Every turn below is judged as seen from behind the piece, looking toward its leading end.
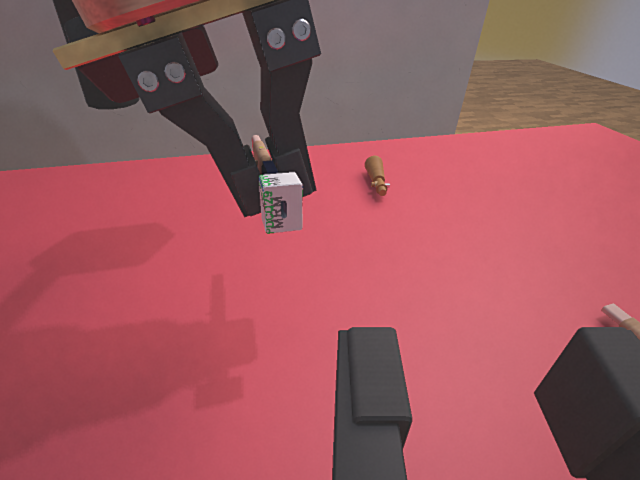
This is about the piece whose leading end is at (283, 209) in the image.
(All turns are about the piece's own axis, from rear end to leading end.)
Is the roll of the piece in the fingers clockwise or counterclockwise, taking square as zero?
Counterclockwise
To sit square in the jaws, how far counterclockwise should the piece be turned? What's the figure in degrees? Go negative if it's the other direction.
-16.2
